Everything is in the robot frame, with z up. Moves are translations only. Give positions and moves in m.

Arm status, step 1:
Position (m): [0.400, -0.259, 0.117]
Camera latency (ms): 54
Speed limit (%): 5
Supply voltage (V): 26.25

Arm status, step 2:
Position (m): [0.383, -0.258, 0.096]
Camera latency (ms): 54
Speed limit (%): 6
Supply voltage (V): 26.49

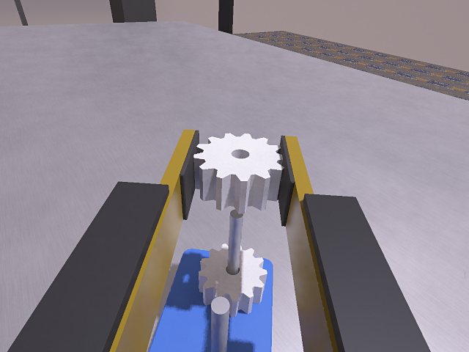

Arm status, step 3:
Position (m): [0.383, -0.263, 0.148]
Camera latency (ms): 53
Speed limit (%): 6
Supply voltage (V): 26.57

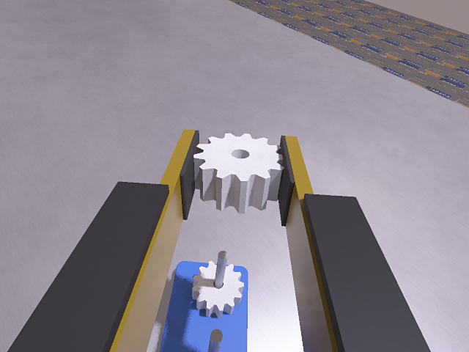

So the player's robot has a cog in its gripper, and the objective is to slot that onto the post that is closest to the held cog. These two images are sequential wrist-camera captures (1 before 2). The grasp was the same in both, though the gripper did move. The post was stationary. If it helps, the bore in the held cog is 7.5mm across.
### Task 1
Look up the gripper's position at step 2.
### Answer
[0.383, -0.258, 0.096]

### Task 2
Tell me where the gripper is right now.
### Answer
[0.383, -0.263, 0.148]
